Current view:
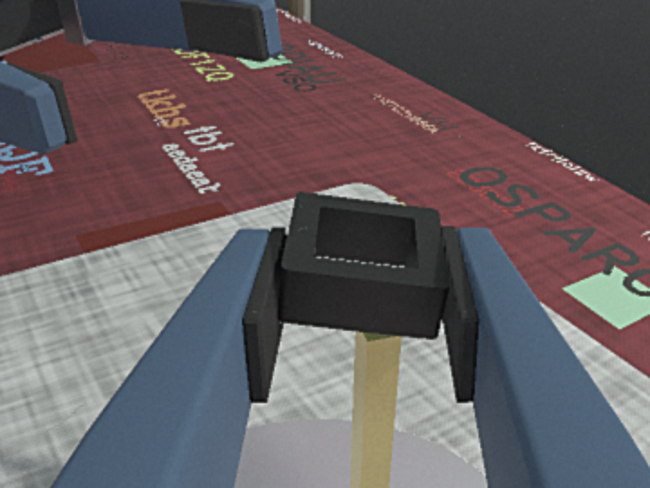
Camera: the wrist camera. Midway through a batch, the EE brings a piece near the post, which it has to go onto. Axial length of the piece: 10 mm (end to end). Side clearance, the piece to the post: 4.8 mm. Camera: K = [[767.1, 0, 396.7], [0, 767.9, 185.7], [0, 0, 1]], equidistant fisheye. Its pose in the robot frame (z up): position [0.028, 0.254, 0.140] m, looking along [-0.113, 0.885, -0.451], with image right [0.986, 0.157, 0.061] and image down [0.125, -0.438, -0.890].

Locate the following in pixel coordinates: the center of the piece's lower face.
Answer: [359, 287]
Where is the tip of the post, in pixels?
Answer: [378, 327]
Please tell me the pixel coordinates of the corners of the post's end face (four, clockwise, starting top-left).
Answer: [355, 320], [389, 314], [401, 335], [367, 341]
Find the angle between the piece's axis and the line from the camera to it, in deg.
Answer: 56.3
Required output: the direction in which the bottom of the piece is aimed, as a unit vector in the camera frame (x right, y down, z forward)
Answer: [-0.15, 0.89, 0.44]
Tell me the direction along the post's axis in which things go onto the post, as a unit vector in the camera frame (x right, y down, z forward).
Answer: [-0.06, 0.89, 0.45]
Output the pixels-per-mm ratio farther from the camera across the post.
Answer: 3.5
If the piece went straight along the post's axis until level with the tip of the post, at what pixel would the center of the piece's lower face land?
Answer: [357, 337]
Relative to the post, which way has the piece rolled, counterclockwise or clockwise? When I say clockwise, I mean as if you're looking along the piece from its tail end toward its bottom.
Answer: Clockwise
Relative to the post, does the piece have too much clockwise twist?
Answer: Yes.
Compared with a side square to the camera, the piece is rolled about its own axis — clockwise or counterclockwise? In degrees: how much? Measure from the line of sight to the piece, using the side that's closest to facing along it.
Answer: 3.9° counterclockwise
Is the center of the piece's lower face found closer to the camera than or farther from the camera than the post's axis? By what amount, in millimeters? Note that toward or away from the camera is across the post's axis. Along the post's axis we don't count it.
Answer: 3.1 mm closer
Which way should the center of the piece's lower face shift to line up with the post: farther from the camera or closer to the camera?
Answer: Farther
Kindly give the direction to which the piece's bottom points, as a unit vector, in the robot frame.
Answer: [-0.09, -0.03, -1.00]
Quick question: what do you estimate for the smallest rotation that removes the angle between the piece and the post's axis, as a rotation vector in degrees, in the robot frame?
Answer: [2, -5, 0]
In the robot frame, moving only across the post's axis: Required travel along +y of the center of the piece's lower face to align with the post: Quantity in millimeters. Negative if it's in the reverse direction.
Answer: 3.6
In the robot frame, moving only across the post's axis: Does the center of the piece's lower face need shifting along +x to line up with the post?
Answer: Yes
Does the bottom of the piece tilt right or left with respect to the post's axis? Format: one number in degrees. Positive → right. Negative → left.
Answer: -5.3
